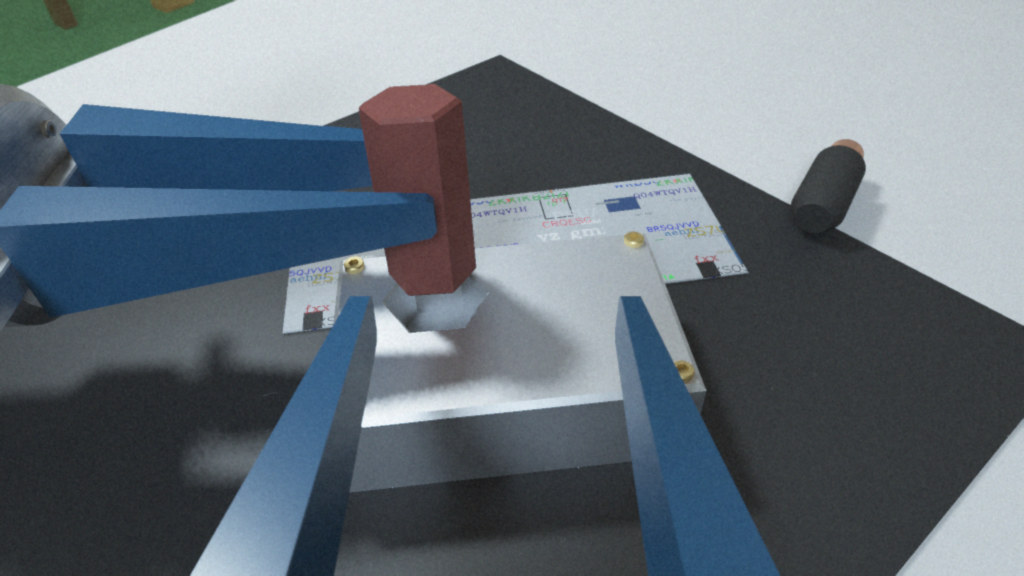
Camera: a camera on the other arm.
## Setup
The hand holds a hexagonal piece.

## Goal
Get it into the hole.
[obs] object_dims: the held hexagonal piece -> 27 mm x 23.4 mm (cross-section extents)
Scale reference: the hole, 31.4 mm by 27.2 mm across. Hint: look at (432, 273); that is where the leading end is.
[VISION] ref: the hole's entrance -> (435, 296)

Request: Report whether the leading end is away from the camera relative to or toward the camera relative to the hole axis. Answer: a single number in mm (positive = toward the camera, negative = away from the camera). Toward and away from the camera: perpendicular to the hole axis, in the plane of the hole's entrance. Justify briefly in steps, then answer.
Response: Leading end at (432, 273), hole at (435, 296)
Gap along the axis ≈ 5.7 mm
Pushed straight in, it lands at (434, 286)
Its miss has a component of 9.8 px away from the camera
Scale that way ≈ 2.21 px/mm
Offset = 9.8 / 2.21 = 4.4 mm
Final answer: -4.4
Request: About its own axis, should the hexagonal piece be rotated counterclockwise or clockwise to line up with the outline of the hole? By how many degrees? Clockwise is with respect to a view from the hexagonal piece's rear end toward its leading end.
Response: 3 degrees counterclockwise
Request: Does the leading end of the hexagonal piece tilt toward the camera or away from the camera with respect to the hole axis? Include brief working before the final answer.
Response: If it were straight, the hexagonal piece would be seen about 48° from end-on
It's seen about 55° from end-on
Its rear end leans 55 - 48 = 7° away from the camera, so its leading end points toward the camera
Final answer: Toward
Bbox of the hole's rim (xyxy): [387, 265, 483, 330]
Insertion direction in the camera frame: [0.03, 0.72, 0.69]
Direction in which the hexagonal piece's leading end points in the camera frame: [0.04, 0.80, 0.61]
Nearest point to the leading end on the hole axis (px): (433, 283)
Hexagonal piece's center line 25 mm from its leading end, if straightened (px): (423, 208)
